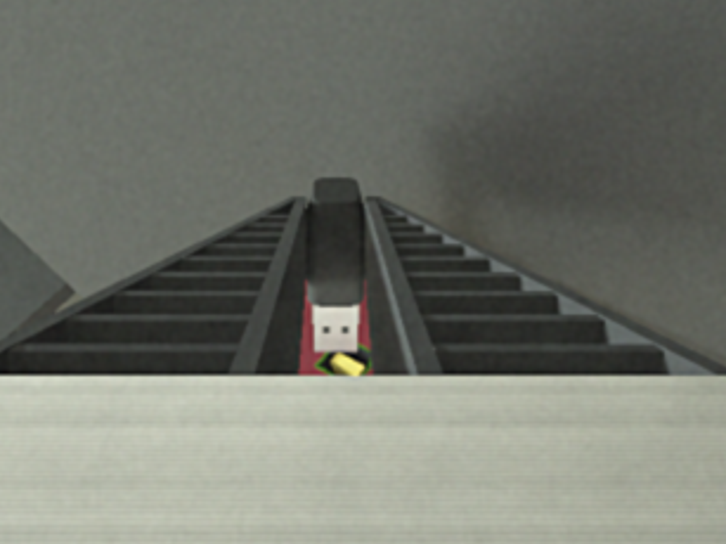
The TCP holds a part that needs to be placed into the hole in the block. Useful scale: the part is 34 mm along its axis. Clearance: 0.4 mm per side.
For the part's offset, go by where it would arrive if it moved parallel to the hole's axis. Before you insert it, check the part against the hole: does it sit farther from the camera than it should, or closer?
Closer

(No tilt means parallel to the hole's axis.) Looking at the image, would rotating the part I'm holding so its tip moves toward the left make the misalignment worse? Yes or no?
Yes

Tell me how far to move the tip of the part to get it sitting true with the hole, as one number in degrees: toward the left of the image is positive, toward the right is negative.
-9°

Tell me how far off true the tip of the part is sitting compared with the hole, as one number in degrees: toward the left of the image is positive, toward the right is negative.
9°

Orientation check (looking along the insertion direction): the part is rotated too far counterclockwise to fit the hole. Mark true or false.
True

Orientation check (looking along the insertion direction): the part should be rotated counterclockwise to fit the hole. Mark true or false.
False

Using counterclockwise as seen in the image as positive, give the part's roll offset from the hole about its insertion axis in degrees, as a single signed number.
38

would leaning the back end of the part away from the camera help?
no

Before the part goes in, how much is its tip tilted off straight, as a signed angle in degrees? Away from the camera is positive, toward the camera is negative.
-9°

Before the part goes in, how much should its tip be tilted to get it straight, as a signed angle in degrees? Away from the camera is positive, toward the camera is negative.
+9°

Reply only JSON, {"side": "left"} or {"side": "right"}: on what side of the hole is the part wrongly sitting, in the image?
{"side": "left"}
